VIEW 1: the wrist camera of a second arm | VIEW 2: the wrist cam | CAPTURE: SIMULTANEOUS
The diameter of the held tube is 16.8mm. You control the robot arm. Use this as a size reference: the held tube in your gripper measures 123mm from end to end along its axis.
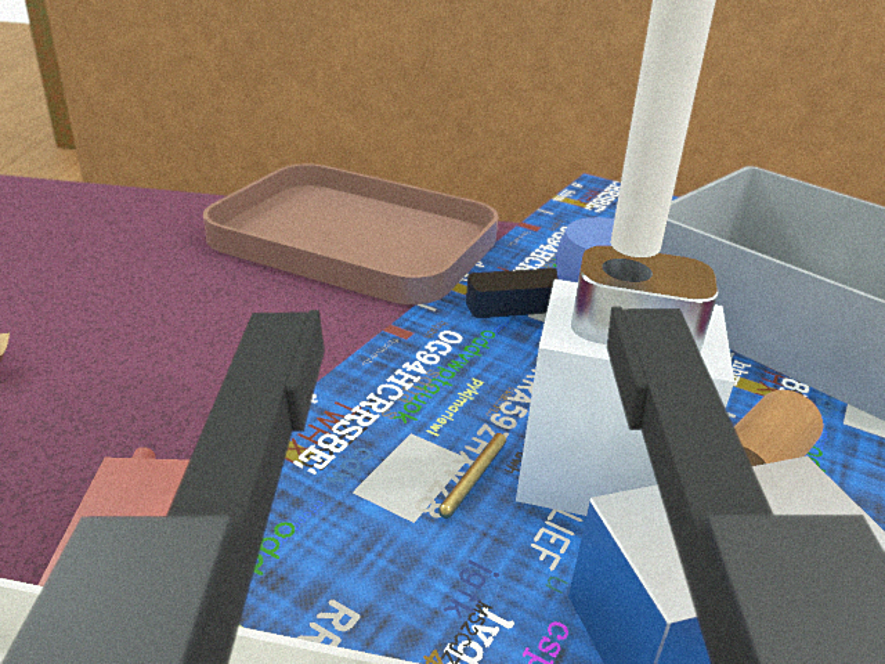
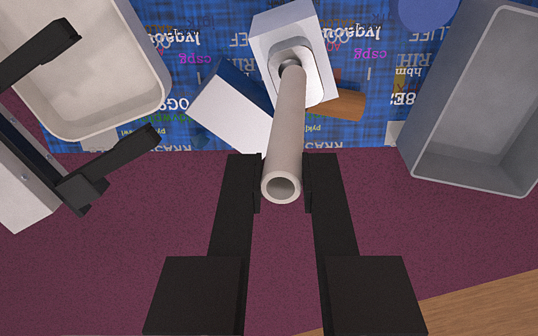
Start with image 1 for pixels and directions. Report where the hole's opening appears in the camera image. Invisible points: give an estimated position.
[627, 270]
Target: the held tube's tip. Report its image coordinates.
[635, 244]
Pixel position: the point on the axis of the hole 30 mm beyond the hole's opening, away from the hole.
[644, 188]
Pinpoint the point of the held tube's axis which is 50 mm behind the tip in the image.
[664, 100]
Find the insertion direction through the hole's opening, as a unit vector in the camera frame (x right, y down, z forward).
[-0.06, 0.84, 0.54]
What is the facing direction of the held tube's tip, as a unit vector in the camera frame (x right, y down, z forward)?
[-0.02, 0.80, 0.60]
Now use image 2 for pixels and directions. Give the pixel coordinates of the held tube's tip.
[294, 77]
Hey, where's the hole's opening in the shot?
[290, 71]
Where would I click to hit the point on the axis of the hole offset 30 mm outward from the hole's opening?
[291, 88]
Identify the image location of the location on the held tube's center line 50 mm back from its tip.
[290, 109]
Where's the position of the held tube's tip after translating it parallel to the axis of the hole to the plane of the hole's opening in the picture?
[293, 72]
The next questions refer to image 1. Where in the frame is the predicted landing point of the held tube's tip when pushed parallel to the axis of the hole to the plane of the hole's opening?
[630, 268]
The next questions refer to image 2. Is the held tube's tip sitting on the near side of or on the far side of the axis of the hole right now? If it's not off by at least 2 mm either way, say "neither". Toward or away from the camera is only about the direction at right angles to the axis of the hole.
neither
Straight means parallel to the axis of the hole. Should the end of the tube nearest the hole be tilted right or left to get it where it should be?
left
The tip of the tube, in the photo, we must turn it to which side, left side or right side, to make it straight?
left
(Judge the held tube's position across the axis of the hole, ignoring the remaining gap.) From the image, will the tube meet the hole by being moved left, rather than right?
Yes
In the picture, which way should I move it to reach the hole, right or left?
left
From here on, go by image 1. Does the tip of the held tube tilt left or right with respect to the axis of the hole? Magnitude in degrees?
right, 1°
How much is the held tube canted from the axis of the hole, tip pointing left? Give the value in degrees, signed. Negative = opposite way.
-1
